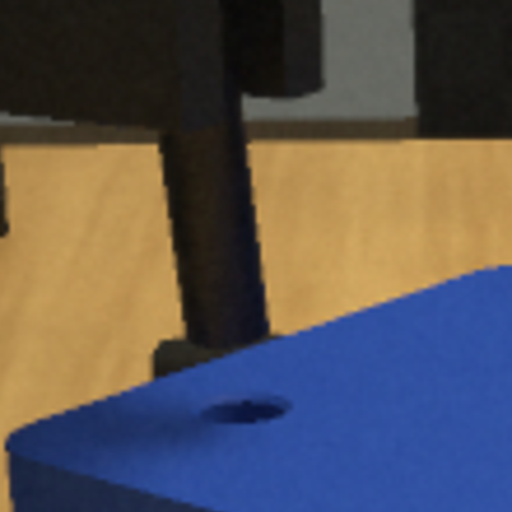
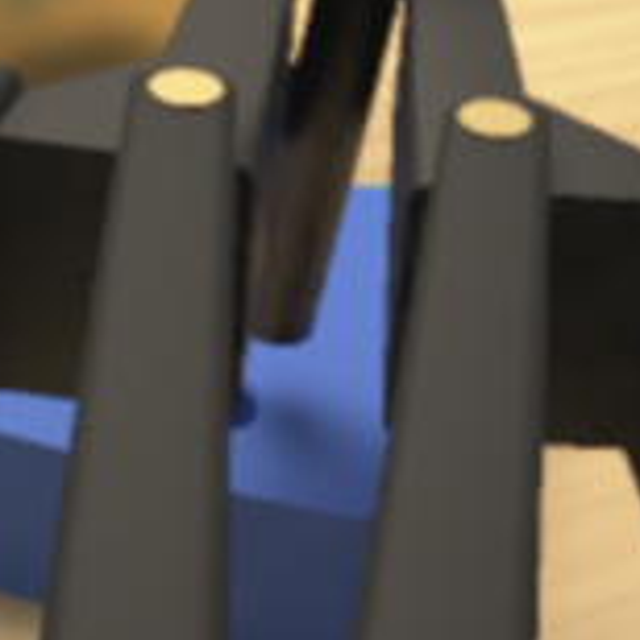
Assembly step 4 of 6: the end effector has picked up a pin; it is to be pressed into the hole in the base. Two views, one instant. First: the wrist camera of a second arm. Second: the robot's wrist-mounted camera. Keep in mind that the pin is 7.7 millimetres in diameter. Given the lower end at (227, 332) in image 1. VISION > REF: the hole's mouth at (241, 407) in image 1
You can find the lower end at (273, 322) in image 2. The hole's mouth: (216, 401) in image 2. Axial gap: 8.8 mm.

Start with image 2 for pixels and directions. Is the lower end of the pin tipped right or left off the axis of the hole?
left
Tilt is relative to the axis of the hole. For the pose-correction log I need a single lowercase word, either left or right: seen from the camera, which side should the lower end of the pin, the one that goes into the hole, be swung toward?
right
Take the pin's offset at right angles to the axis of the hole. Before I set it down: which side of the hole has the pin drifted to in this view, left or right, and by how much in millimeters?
Right, 4.7 millimeters
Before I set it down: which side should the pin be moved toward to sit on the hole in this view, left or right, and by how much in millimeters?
Left, 4.7 millimeters
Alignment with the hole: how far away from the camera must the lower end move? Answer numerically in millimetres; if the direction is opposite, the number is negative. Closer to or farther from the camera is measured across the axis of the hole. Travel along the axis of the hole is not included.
-2.0
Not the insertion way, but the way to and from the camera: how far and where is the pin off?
2.0 mm too far from the camera
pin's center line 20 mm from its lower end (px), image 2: (317, 148)
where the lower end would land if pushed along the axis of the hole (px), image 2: (266, 393)
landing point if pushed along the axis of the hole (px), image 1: (233, 424)
